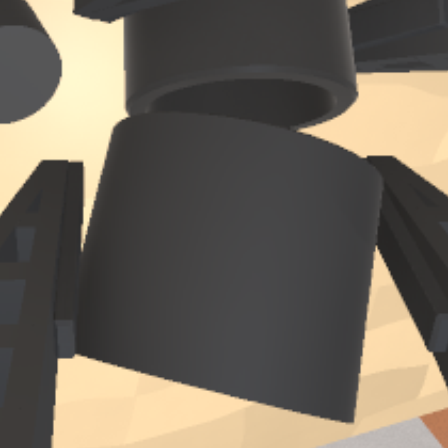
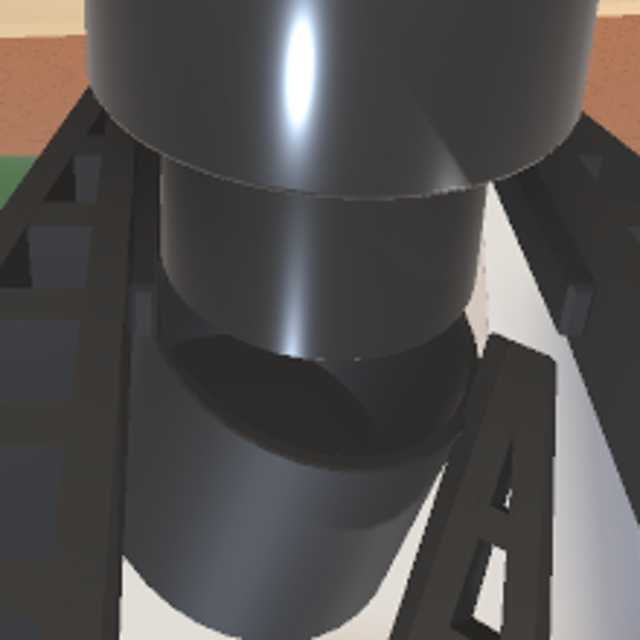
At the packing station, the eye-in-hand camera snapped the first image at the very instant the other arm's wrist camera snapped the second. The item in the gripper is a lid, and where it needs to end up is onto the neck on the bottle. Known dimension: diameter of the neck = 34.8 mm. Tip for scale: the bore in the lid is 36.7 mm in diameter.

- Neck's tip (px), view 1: (239, 109)
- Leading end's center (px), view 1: (242, 160)
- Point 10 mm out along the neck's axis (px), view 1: (243, 174)
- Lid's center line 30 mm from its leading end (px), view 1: (202, 371)
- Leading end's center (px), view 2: (311, 308)
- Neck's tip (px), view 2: (315, 252)
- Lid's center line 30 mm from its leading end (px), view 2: (250, 469)
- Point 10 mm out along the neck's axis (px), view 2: (311, 324)
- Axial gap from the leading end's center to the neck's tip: 8 mm
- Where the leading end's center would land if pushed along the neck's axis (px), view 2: (315, 252)
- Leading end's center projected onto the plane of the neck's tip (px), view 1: (239, 109)

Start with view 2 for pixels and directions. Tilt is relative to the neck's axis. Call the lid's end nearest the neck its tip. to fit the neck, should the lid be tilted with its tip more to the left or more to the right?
left

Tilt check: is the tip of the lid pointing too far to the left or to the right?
right

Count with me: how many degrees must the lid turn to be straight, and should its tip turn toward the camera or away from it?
6 degrees, away from the camera.
